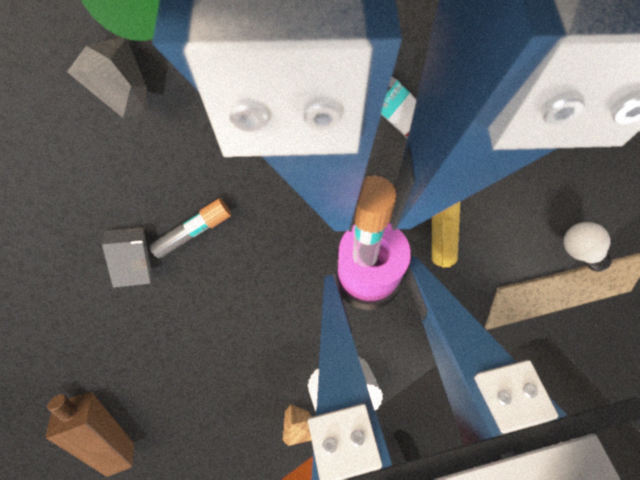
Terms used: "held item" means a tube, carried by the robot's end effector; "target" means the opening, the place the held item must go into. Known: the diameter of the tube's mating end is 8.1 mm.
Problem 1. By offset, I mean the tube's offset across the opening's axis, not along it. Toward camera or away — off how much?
4.7 mm toward the camera.
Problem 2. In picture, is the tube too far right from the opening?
No
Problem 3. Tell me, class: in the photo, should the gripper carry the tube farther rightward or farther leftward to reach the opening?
It should carry it farther rightward.
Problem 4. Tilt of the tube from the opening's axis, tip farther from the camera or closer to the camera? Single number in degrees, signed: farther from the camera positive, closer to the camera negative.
0.7
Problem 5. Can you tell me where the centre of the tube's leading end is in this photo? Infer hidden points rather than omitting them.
(365, 256)
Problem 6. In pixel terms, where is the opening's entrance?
(374, 251)
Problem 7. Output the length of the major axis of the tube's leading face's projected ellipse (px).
22
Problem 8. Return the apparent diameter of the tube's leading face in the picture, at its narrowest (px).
20
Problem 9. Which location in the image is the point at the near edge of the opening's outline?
(371, 265)
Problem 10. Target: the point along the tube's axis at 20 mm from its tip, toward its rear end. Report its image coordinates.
(368, 231)
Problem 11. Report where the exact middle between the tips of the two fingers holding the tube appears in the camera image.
(370, 217)
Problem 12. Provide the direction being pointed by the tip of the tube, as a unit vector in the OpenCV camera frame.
[0.03, 0.37, 0.93]
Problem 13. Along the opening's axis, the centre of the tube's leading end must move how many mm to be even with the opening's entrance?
5.4 mm
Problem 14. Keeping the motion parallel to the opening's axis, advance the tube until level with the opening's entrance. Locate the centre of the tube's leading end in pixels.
(363, 262)
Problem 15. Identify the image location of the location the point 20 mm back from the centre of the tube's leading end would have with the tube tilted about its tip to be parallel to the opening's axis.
(370, 231)
